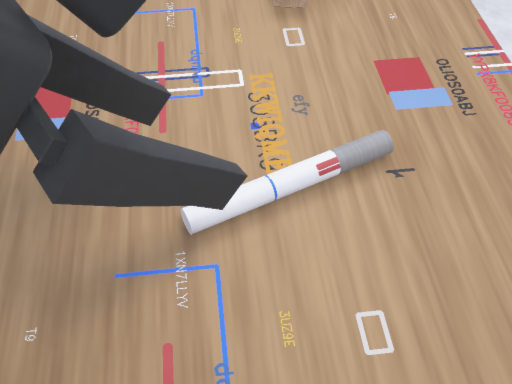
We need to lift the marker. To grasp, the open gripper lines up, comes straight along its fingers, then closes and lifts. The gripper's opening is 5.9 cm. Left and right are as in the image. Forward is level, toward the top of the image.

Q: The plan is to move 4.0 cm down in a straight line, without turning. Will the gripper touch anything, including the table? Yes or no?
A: No
